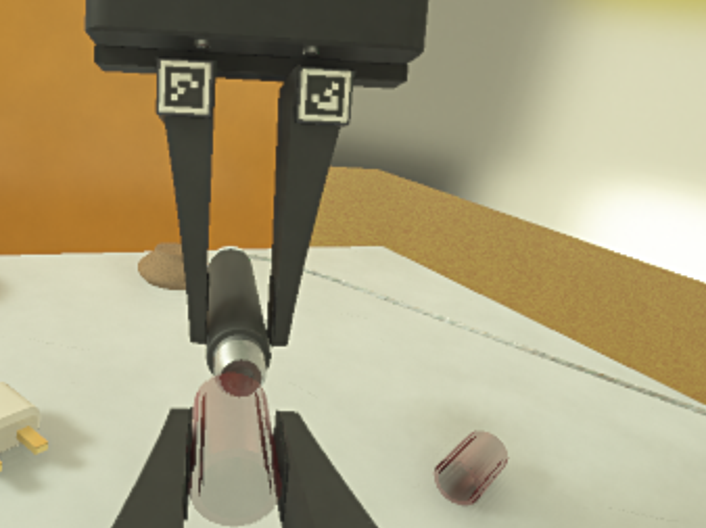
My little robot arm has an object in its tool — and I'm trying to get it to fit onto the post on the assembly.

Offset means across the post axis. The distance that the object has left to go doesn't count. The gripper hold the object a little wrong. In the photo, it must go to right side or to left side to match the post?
Right side

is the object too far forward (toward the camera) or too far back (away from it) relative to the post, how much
too far back, 2.9 mm

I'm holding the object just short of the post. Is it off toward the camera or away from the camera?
It's off away from the camera.
